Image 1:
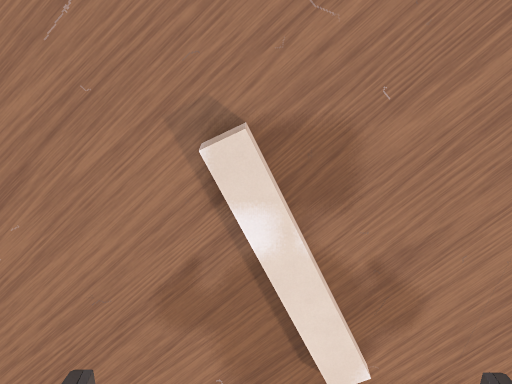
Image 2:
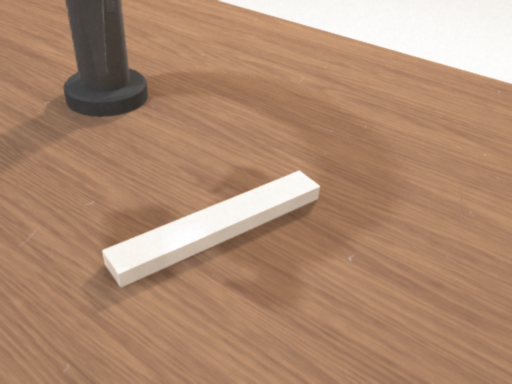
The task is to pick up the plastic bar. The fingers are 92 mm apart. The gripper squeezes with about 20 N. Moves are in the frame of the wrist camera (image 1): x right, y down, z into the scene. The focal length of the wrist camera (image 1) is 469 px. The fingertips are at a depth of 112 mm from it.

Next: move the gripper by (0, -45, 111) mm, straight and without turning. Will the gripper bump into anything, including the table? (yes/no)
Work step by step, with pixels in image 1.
Path of the gripper's tip: (287, 377) to (272, 189)
Height above the table: 162 mm to 42 mm
Nothing is in the way.
Answer: no

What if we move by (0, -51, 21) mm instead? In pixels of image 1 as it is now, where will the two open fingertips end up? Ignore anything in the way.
(120, 167) and (444, 169)

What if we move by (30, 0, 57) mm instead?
(231, 313) and (486, 315)
